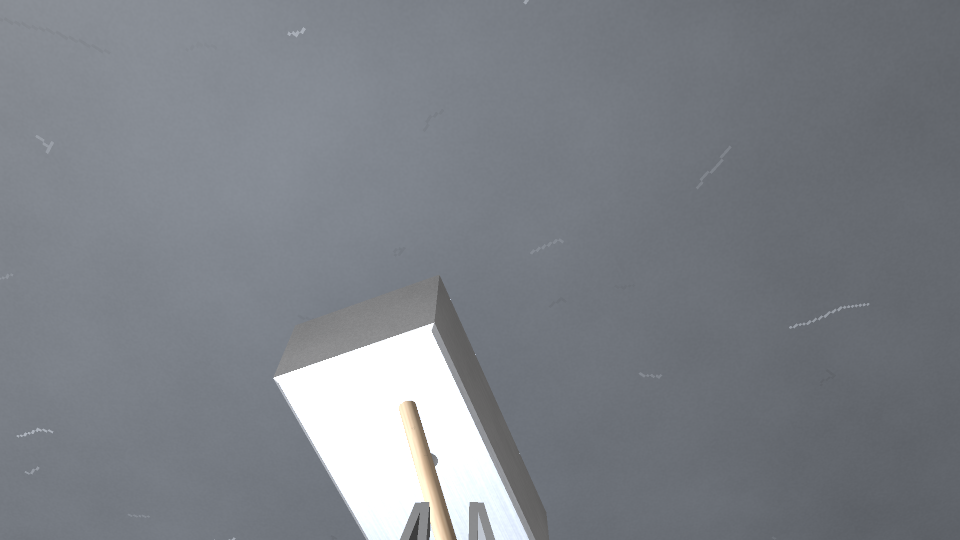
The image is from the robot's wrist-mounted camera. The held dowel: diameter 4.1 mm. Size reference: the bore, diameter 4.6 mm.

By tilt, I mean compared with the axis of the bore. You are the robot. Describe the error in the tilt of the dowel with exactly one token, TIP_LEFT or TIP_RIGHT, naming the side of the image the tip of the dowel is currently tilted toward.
TIP_LEFT
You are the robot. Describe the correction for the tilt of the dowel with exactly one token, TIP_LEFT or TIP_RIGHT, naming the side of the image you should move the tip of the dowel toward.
TIP_RIGHT
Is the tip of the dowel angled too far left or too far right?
Too far left
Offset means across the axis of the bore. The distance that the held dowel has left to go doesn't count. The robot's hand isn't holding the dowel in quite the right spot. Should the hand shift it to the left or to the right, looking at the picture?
It should shift it to the right.
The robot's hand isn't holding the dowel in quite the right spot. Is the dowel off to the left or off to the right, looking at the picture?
It's off to the left.
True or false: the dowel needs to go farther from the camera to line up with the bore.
True
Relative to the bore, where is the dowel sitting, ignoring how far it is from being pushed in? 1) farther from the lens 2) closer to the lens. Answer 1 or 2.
2
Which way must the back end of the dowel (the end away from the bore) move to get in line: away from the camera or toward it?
Toward it
